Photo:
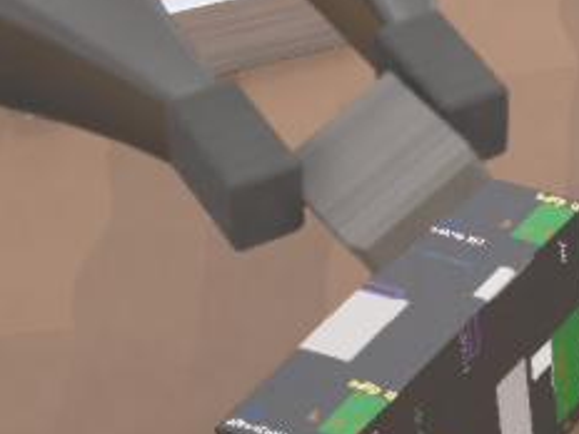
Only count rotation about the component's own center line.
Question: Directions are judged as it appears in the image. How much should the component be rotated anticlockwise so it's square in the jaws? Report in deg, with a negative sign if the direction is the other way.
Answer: -25

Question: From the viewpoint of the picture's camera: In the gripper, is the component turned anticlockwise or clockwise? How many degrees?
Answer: 25° anticlockwise

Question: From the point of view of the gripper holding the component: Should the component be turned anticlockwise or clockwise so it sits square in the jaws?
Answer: anticlockwise

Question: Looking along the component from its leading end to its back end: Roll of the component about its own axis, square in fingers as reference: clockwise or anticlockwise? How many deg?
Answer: 25° anticlockwise
